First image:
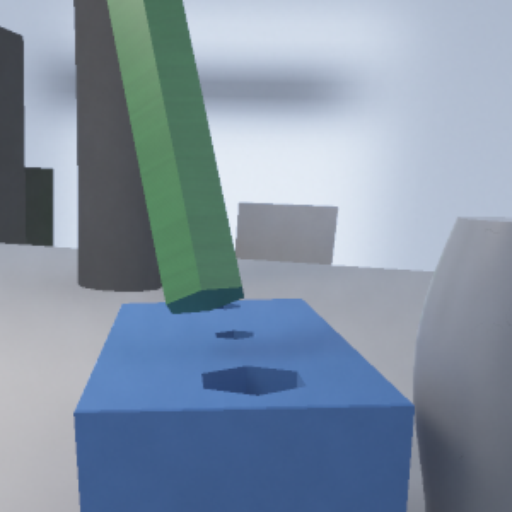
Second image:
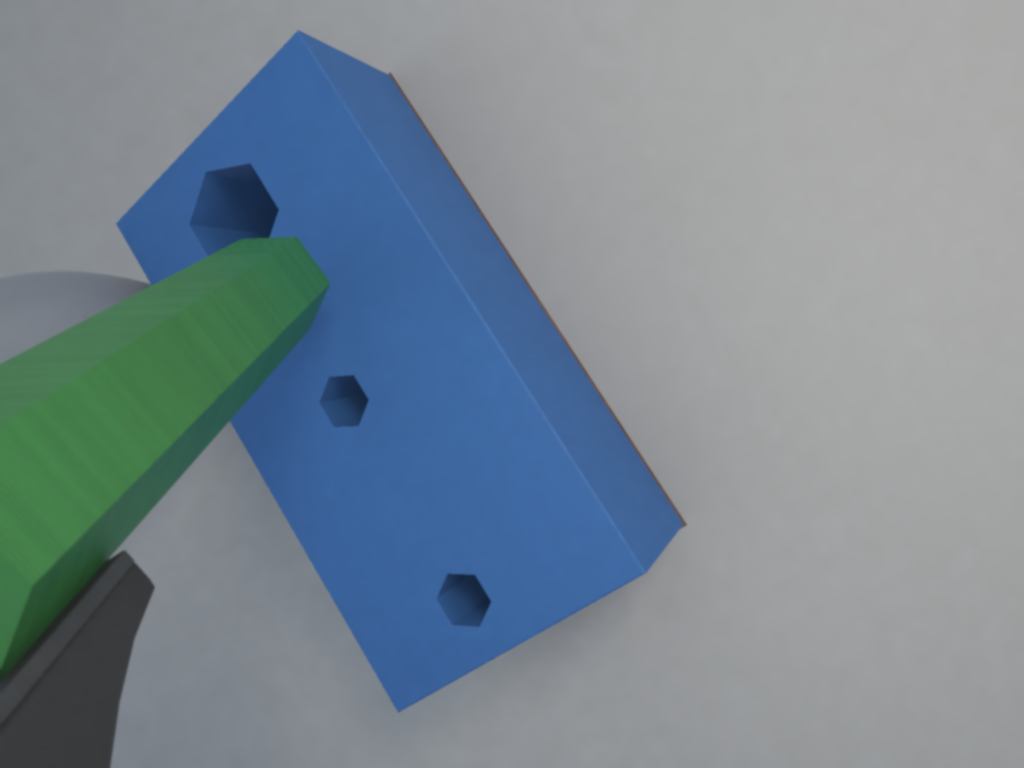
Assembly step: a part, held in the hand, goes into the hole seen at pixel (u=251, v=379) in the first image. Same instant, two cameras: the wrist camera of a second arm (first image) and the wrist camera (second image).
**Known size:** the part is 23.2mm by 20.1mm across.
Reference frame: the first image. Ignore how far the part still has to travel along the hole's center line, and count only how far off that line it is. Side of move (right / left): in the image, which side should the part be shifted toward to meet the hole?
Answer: Right

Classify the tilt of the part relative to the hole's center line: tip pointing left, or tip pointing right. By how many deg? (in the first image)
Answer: 11° right

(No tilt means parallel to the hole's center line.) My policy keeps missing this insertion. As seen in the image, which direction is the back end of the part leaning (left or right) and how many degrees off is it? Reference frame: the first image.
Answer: Left, 11 degrees

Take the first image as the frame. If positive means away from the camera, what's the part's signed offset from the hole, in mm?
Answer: +26.2 mm

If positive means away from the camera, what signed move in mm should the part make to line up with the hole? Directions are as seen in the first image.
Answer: -26.2 mm

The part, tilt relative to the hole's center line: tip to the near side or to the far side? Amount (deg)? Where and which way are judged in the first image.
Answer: 24° to the near side

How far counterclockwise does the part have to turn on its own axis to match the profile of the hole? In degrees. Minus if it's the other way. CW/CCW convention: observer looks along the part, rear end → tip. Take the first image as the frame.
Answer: 5

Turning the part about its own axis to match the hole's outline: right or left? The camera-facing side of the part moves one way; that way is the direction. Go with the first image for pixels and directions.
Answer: right
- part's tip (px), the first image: [206, 301]
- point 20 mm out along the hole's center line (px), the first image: [252, 294]
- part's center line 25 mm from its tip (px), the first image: [188, 212]
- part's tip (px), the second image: [275, 285]
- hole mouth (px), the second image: [232, 217]
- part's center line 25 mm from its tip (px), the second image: [238, 314]
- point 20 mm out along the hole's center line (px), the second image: [168, 208]
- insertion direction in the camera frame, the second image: [0.38, -0.09, 0.92]
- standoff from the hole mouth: 14.5 mm
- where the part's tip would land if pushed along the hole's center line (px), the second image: [317, 286]
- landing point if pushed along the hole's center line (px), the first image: [206, 354]

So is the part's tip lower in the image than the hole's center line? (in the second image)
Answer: yes

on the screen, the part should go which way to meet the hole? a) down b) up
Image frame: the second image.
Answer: b
